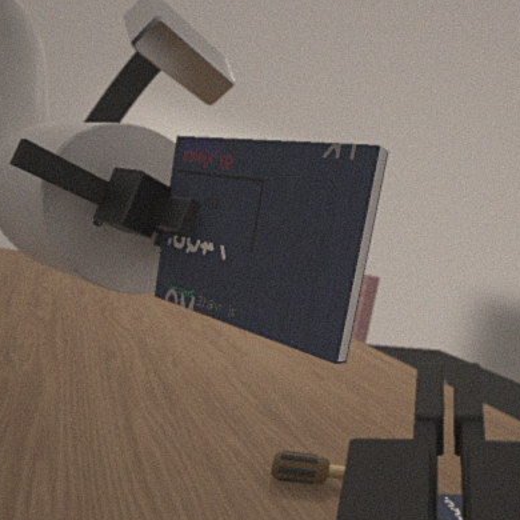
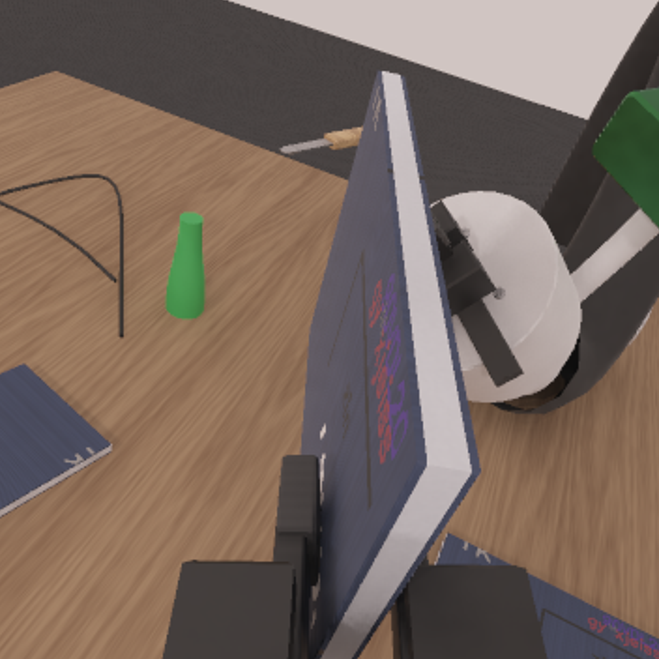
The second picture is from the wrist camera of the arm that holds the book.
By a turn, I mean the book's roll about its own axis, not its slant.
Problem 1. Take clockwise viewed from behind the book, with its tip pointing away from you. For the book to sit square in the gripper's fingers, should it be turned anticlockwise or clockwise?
Anticlockwise
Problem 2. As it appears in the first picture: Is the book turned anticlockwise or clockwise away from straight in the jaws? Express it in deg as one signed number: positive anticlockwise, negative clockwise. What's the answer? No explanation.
+14.6
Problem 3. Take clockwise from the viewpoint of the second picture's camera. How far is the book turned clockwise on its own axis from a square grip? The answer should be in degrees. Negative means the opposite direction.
+14.6
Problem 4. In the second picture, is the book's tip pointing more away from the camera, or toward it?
Away
